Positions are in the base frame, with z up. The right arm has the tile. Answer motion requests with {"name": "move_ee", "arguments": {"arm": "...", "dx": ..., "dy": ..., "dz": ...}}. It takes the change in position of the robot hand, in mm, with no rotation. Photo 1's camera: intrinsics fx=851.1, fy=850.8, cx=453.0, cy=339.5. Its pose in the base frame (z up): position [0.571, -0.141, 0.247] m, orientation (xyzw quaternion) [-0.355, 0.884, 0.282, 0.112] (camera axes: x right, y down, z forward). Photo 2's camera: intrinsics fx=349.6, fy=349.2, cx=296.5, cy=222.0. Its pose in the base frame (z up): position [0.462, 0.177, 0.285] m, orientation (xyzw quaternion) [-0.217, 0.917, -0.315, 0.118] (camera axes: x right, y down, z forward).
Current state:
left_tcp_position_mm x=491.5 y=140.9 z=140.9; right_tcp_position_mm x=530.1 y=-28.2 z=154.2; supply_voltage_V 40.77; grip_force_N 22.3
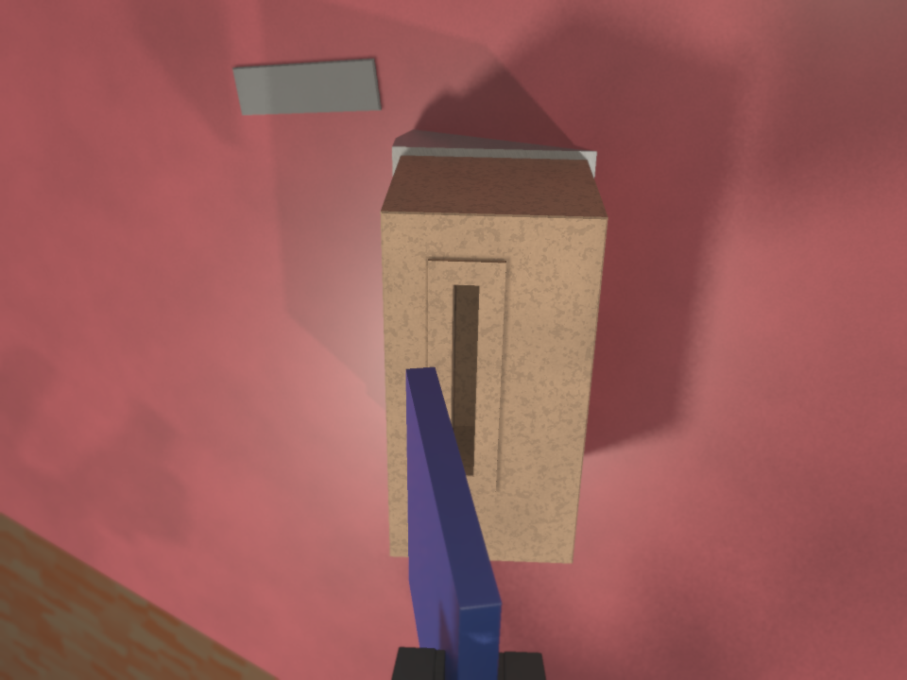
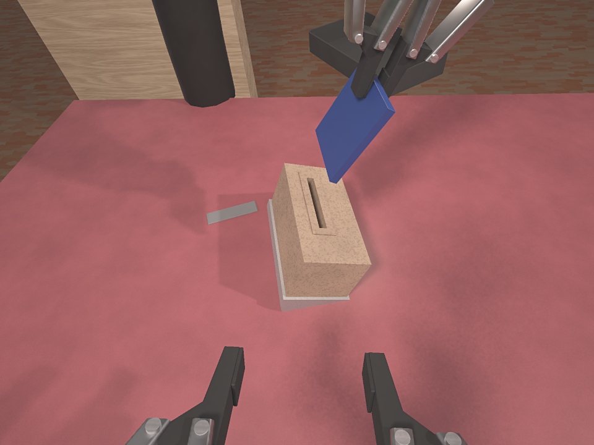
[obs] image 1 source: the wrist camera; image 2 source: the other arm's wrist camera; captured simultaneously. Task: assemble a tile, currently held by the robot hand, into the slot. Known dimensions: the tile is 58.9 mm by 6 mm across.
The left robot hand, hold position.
{"name": "move_ee", "arguments": {"arm": "left", "dx": 0.0, "dy": 0.0, "dz": 0.0}}
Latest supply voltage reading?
40.77 V
